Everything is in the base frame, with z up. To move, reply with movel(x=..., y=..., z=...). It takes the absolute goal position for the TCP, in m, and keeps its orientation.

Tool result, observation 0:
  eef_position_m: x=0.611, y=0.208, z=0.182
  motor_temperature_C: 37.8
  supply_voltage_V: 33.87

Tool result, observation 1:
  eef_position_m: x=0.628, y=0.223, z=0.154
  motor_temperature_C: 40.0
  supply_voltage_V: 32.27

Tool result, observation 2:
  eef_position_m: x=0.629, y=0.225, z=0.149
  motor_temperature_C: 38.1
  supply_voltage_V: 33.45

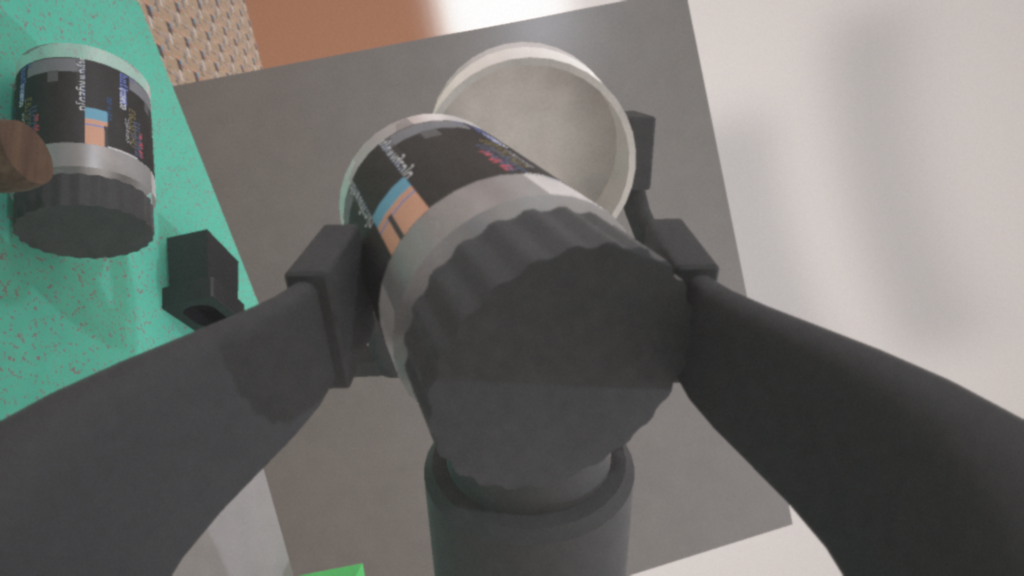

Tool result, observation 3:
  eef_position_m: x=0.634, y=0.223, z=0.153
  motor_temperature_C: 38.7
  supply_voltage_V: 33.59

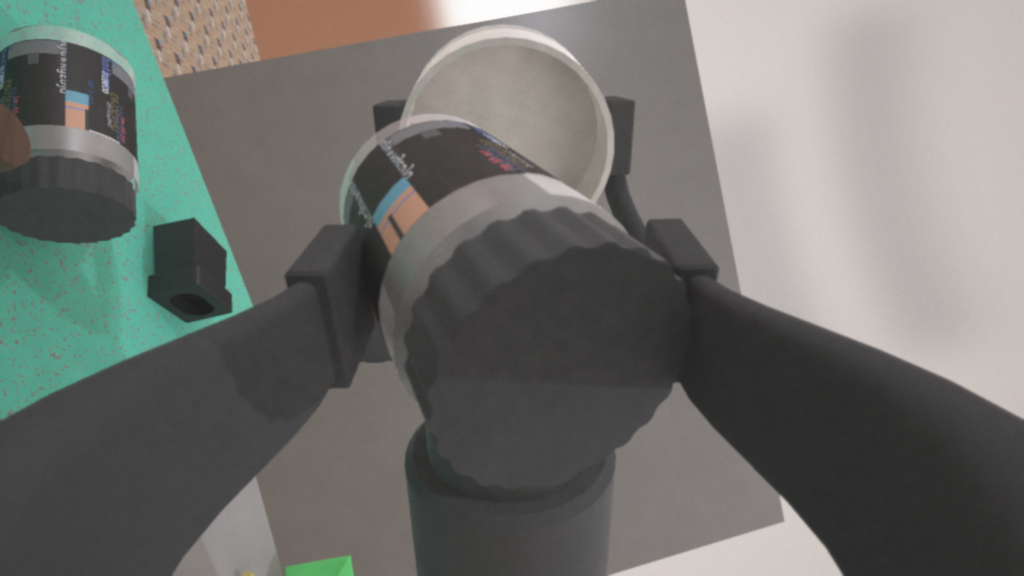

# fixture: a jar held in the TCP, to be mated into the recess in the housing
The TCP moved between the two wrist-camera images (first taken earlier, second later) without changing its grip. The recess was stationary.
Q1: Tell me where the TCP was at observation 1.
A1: x=0.628, y=0.223, z=0.154
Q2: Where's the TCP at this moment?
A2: x=0.634, y=0.223, z=0.153
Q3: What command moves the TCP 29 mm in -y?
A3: movel(x=0.634, y=0.194, z=0.153)
